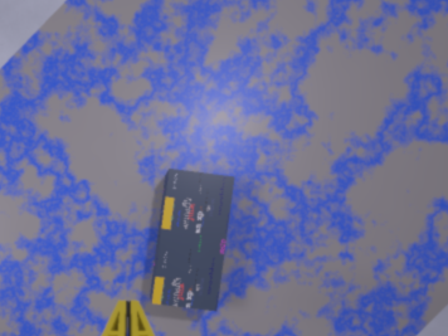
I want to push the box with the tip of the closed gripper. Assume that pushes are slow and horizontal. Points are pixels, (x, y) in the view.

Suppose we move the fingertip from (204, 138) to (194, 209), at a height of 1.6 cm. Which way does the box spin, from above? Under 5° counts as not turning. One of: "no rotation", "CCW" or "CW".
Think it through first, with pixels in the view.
In the view, it goes mostly down.
The center of mass is at (189, 240).
The push's line passes through the center of mass.
Pushing down, through the center of mass, slides it with almost no turn.
Answer: no rotation
